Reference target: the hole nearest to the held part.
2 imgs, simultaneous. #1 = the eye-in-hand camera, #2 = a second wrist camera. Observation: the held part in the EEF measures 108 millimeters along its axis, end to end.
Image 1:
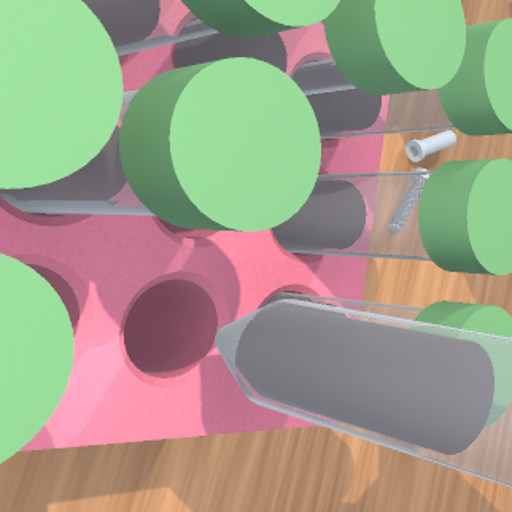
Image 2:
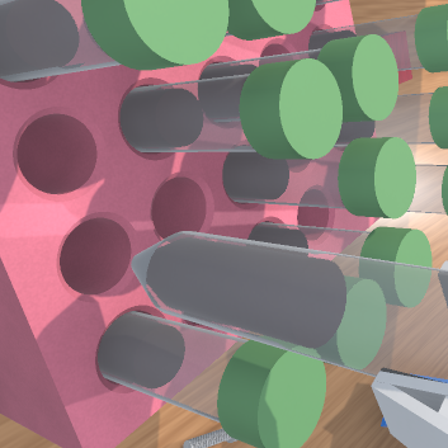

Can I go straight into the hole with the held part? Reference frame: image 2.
Yes. It's lined up and straight, so slide it straight in.
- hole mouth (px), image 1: (177, 329)
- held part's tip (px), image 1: (225, 338)
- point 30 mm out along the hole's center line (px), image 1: (265, 345)
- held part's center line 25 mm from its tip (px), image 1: (308, 359)
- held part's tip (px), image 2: (139, 263)
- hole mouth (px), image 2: (101, 256)
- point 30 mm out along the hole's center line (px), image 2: (171, 268)
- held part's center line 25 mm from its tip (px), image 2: (203, 277)
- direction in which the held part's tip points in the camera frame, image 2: [-0.79, -0.02, 0.61]
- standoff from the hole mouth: 18 mm
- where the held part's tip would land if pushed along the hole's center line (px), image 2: (100, 256)
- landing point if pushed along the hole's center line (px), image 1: (177, 329)
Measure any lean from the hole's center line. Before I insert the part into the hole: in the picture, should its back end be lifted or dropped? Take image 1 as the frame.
Lifted
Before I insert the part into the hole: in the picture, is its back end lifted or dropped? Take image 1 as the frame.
Dropped
